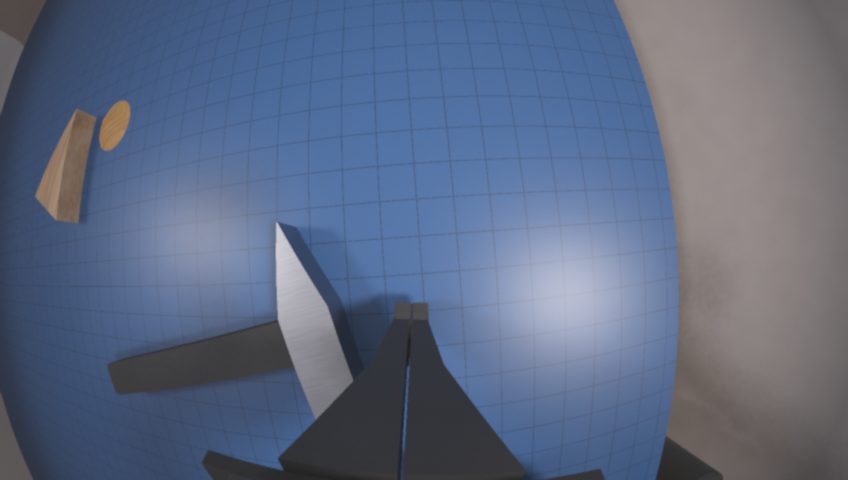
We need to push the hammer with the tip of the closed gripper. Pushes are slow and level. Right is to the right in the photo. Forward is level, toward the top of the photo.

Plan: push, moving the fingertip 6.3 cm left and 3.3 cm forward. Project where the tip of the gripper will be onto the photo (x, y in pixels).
[292, 249]

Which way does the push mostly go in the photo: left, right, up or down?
left

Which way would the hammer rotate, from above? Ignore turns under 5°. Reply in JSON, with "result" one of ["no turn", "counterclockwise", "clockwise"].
{"result": "counterclockwise"}
